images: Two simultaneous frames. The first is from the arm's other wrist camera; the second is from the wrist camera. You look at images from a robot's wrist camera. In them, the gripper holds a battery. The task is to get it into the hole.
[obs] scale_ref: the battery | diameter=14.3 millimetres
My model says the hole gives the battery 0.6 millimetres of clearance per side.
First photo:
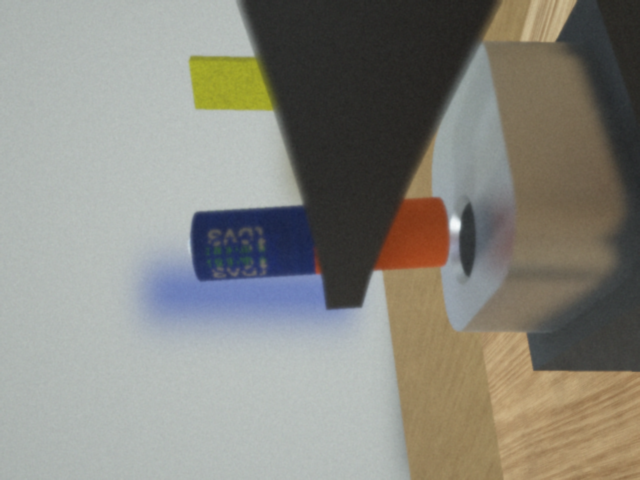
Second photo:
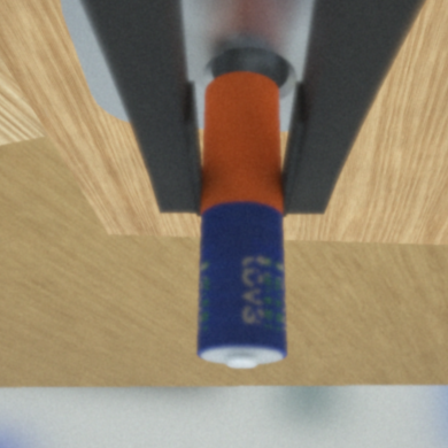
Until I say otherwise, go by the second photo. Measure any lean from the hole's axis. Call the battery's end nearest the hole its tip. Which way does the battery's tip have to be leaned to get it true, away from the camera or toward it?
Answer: Away
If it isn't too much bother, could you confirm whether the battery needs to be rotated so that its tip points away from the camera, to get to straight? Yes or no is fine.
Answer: Yes
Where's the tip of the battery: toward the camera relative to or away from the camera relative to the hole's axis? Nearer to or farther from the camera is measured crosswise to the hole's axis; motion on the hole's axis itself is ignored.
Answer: toward
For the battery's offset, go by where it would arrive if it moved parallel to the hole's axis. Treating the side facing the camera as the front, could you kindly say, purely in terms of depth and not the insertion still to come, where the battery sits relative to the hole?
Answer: In front of it
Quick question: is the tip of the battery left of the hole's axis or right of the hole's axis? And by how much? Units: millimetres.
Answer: left, 1.3 mm
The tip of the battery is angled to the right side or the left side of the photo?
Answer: It is angled to the left side.
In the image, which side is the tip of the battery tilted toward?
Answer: Left
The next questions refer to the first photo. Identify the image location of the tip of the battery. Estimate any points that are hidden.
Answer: (441, 231)
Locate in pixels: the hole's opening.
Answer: (461, 239)
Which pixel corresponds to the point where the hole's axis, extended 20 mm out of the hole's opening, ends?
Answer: (364, 238)
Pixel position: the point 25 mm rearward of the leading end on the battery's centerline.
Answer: (319, 239)
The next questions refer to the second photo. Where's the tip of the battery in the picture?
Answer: (241, 92)
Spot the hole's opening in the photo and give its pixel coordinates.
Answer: (249, 78)
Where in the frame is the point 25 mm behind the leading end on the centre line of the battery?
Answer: (241, 211)
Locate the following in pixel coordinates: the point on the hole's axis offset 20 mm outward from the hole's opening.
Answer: (243, 166)
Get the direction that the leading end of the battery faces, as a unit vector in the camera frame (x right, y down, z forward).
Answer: [0.02, -0.90, 0.44]
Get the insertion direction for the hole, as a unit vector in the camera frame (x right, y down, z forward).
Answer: [0.08, -0.88, 0.47]
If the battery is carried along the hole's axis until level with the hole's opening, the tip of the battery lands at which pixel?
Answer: (243, 75)
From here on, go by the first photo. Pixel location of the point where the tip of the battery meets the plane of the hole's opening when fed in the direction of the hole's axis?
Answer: (462, 231)
